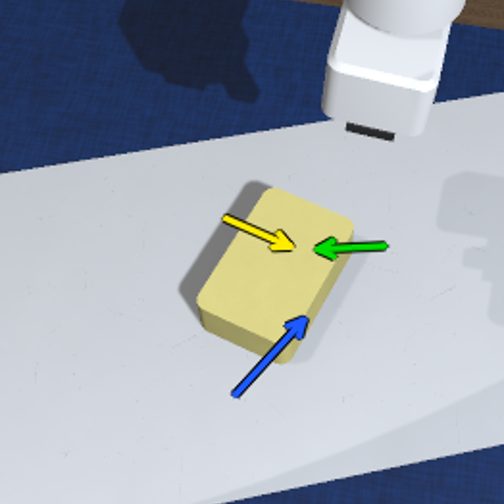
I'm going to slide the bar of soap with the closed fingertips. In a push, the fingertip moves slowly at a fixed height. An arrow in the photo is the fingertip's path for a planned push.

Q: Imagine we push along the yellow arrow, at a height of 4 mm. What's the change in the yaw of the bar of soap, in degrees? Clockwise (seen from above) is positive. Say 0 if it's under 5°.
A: 29

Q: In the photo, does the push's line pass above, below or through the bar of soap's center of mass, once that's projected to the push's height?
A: Above it

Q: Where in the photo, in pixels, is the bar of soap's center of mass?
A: [277, 274]

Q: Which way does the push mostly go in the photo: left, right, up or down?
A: right
